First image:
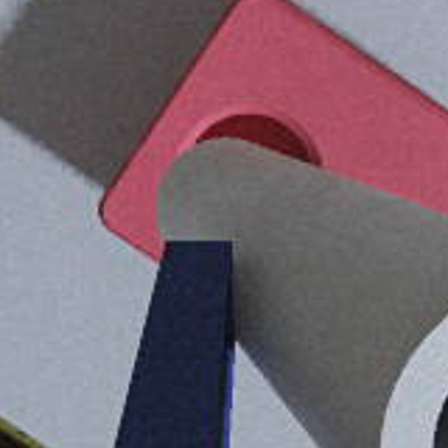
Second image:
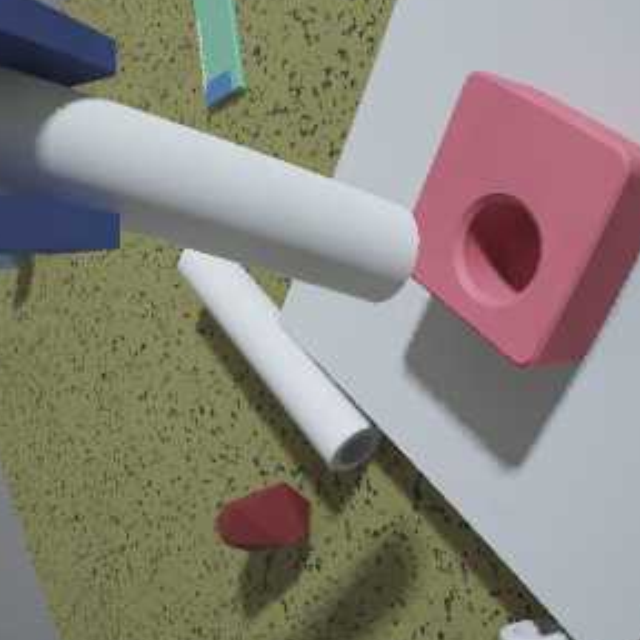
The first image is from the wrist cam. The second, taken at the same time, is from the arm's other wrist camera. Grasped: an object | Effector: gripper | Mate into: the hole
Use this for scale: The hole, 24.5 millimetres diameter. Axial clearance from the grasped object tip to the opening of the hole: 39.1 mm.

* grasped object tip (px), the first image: [224, 208]
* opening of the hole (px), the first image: [248, 178]
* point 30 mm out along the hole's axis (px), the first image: [241, 213]
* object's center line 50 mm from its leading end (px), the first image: [296, 261]
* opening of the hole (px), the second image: [496, 249]
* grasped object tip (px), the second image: [383, 253]
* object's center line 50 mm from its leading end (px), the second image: [188, 188]
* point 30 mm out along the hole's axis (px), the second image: [419, 244]
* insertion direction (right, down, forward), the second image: [0.88, -0.01, 0.47]
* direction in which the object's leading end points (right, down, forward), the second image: [0.90, 0.22, 0.37]
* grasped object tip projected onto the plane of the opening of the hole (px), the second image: [487, 259]
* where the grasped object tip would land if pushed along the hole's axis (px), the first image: [236, 163]
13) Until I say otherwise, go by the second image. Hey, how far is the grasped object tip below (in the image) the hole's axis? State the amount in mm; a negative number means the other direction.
3
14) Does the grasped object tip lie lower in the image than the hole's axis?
yes
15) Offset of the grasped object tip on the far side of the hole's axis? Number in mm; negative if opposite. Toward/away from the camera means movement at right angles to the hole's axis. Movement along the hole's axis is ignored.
3
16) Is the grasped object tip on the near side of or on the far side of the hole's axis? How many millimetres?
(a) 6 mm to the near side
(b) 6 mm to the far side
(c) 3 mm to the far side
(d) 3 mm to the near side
c
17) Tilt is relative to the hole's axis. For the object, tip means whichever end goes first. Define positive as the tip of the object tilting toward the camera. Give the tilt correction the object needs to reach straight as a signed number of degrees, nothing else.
-7
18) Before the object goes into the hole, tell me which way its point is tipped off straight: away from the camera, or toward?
Toward
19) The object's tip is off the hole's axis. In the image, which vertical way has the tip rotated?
Down
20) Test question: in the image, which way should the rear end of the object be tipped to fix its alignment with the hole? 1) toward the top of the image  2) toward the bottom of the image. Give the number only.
2
